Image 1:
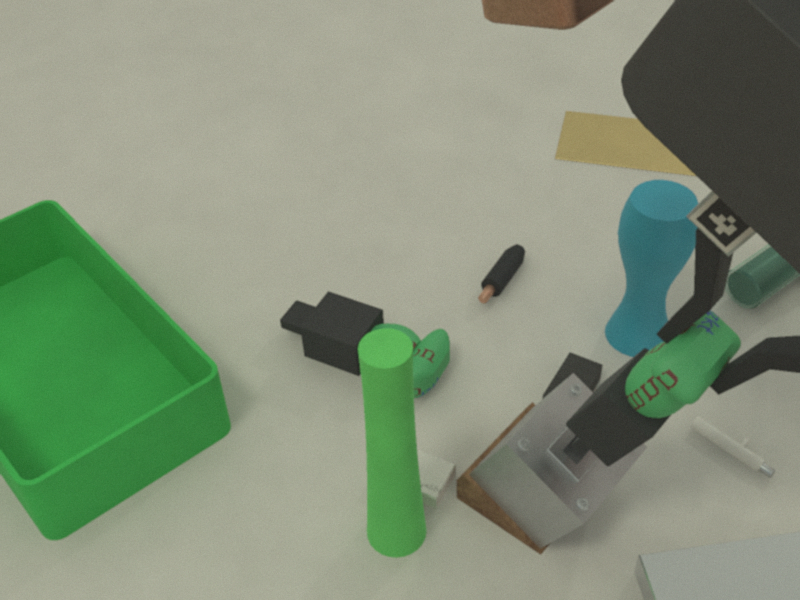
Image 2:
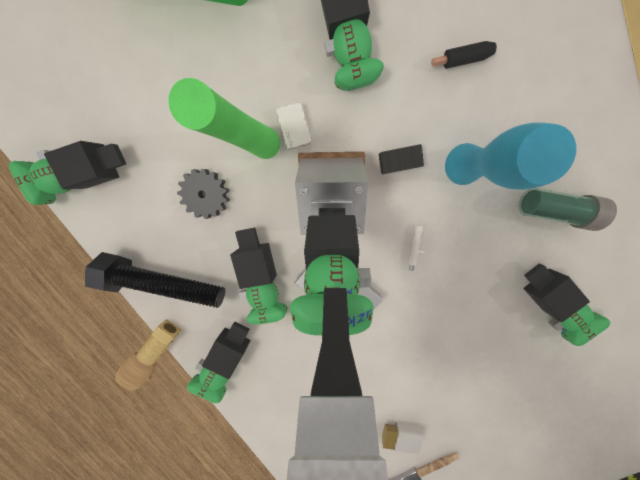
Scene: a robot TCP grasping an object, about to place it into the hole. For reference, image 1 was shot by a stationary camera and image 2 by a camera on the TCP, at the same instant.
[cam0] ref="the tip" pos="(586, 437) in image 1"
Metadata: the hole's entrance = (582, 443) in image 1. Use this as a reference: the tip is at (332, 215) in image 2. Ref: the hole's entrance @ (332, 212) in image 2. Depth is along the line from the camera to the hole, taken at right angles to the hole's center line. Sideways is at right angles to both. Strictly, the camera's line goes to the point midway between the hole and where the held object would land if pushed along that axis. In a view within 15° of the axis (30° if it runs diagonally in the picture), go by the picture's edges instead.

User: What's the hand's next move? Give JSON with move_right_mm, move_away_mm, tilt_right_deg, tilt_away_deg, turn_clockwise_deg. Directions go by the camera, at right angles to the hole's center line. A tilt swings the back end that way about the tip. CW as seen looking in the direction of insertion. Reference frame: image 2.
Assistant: {"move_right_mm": 0.0, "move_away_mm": 0.8, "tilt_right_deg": 0, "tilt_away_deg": 1, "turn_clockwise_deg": 0}

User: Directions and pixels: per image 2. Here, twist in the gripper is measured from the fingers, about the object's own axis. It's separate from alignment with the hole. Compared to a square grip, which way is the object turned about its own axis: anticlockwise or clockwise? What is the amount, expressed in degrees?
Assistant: 0°
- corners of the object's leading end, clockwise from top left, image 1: (592, 421), (602, 430), (580, 455), (570, 445)
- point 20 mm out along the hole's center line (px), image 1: (606, 426)
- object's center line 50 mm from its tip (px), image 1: (649, 390)
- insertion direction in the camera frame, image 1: [-0.31, 0.45, 0.84]
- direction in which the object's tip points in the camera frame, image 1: [-0.30, 0.46, 0.83]
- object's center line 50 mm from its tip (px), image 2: (331, 266)
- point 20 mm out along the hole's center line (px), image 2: (332, 230)
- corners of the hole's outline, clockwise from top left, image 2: (318, 208), (345, 207), (345, 217), (318, 217)
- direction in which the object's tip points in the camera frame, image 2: [0.01, -0.63, 0.77]
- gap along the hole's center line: 4.7 mm
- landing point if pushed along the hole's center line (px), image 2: (332, 212)
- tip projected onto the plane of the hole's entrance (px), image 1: (581, 441)
